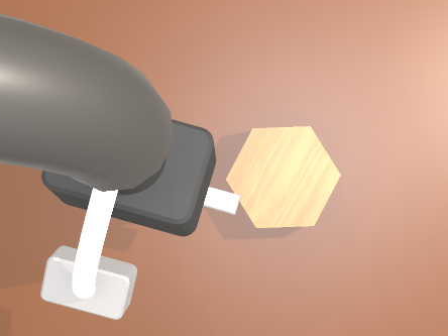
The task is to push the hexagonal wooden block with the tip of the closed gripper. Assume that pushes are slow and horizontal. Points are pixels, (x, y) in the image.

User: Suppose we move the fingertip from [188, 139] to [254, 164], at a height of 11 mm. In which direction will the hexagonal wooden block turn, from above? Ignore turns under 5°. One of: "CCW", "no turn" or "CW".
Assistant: no turn
